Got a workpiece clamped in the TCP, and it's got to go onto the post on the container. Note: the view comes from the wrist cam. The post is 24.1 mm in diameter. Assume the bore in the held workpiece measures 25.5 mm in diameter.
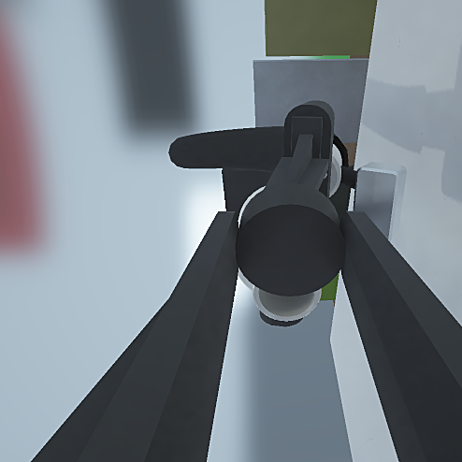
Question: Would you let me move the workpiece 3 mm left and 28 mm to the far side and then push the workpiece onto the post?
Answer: Not yet. Tilt the workpiece's back end 3 deg right and 9 deg to the near side, pivoting on its leading end. Then make that move, and push it straight on.
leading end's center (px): (289, 228)
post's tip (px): (287, 292)
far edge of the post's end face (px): (290, 320)
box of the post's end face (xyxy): [254, 263, 320, 320]
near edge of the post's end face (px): (283, 263)
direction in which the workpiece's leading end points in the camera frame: [0.02, -0.49, 0.87]
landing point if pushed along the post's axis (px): (288, 217)
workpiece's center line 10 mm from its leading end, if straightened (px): (291, 241)
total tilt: 9 deg
